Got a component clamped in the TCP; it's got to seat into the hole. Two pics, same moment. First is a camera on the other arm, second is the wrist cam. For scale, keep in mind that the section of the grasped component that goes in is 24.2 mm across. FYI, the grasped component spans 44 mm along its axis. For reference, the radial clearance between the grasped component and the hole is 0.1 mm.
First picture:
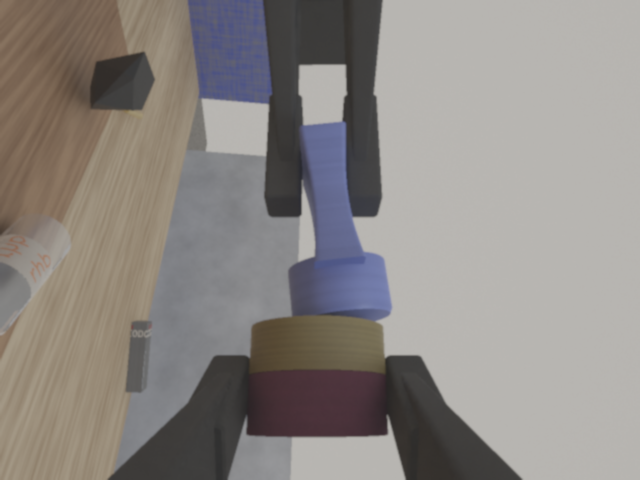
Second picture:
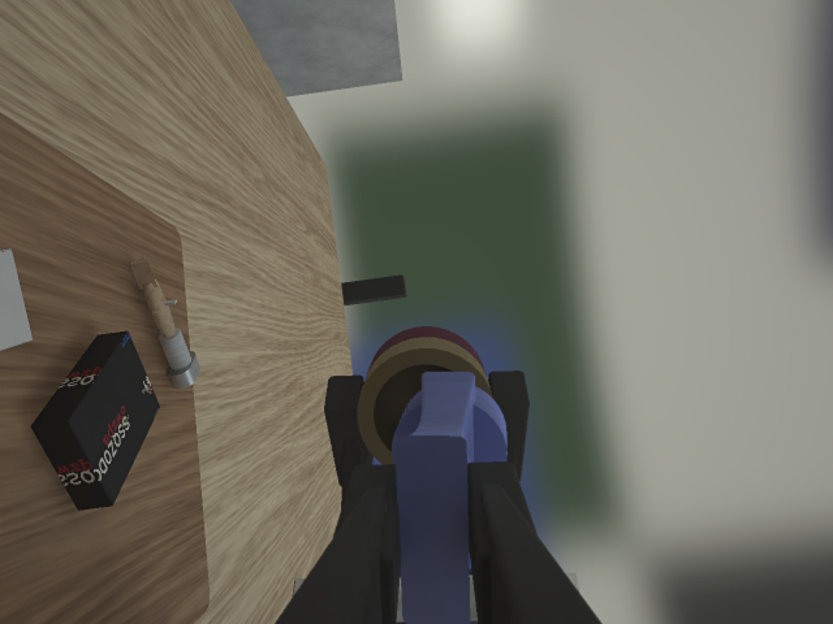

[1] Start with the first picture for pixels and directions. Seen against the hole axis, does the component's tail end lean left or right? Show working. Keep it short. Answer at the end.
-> Tip at (342, 319)
30 mm back along its center line: (328, 205)
If it were straight, that would be at (341, 205)
The difference has a component of 12.9 px left
At about 3.84 px/mm, that's 12.9 / 3.84 = 3.4 mm
Its tail end leans asin(3.4 / 30) = 7° that way, so its tip points right
Answer: left

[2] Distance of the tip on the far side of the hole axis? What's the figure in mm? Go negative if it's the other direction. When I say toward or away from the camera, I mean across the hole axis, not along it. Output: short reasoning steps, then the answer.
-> The first picture: tip at (342, 319), hole at (317, 328)
The second picture: tip at (453, 429), hole at (426, 415)
Let g be the gap along the axis, d the offset away from the first picture's camera, and s the offset to the right in the first picture
s ≈ 6.2 mm
In the first picture it looks 2.1 mm out along the axis: 0.98 g - 0.17 d = 2.1
In the second picture it looks 3.2 mm out along the axis: 0.34 g - 0.94 d - 0.02 s = 3.2
Solving: g = 1.6 mm, d = -2.9 mm
Answer: -2.9

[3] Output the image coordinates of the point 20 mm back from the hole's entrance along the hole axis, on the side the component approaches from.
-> (317, 251)

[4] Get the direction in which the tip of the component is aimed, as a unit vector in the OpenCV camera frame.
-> [0.11, 0.93, -0.34]

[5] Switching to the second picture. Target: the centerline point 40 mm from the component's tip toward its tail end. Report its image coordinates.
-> (435, 521)

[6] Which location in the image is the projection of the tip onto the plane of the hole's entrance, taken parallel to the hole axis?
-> (453, 427)

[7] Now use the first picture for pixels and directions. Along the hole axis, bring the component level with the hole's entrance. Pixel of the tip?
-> (343, 326)

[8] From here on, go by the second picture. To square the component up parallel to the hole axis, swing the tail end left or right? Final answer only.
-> right
